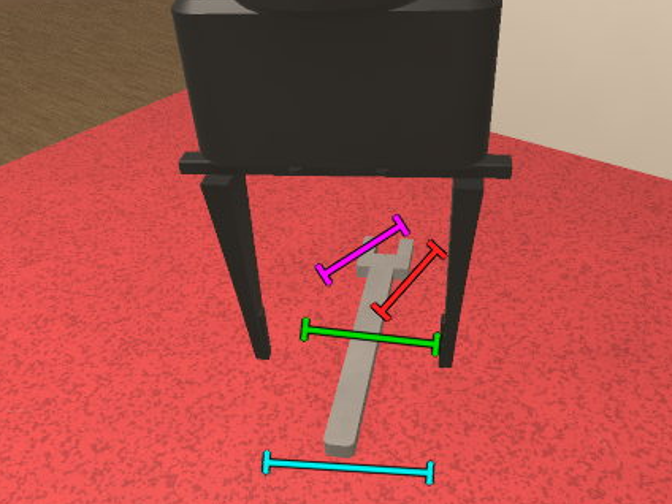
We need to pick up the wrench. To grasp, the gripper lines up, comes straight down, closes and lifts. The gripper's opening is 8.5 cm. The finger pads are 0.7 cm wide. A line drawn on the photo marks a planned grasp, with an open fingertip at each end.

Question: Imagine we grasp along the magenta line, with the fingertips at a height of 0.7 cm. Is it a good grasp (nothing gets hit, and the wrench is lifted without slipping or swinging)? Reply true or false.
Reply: false
